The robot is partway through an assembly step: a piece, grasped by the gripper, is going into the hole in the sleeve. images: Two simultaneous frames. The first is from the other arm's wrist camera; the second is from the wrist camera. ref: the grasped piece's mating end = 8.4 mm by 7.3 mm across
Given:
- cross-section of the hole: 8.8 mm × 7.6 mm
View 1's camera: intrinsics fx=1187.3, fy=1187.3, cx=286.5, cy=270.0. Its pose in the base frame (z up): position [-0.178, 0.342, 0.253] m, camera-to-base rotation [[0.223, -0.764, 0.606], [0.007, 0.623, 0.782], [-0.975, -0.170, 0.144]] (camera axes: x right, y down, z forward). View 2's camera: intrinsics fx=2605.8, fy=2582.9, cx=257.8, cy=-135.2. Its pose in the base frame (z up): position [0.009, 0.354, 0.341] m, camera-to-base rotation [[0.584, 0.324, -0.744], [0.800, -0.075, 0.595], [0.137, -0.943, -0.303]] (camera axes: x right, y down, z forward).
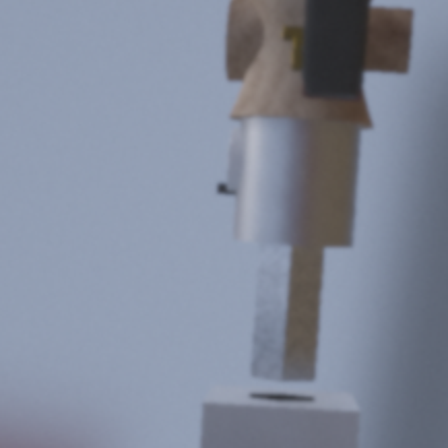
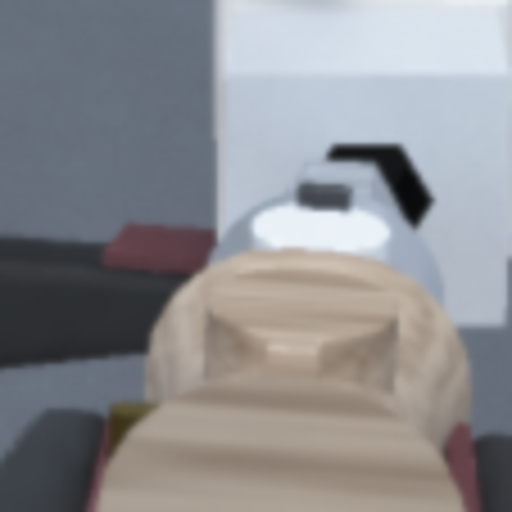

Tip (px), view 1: (283, 376)
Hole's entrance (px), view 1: (281, 397)
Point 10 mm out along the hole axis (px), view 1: (286, 311)
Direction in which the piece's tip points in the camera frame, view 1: [-0.07, 1.00, 0.06]
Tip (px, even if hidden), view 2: (339, 213)
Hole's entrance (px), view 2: (366, 200)
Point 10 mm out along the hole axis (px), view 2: (367, 251)
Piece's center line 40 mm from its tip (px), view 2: (290, 483)
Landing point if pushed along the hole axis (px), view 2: (339, 201)
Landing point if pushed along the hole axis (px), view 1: (282, 399)

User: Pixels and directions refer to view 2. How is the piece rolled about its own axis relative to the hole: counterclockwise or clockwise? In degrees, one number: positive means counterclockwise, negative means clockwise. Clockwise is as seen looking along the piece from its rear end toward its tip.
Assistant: -3

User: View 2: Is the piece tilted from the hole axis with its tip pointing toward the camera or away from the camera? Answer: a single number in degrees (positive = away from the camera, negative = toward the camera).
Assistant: -1

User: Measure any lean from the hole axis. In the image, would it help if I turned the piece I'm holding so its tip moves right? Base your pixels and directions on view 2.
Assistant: No

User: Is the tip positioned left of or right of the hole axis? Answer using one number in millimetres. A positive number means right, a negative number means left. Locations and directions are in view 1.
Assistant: 0.1

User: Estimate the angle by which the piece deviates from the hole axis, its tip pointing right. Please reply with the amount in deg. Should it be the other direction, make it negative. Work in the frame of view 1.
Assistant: -1
